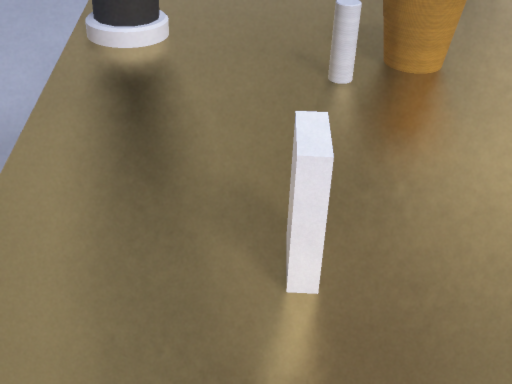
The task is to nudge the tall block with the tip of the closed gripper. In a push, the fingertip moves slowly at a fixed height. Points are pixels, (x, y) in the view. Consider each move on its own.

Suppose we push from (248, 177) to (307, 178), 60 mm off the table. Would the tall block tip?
Yes.

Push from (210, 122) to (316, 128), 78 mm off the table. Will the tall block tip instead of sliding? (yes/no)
yes
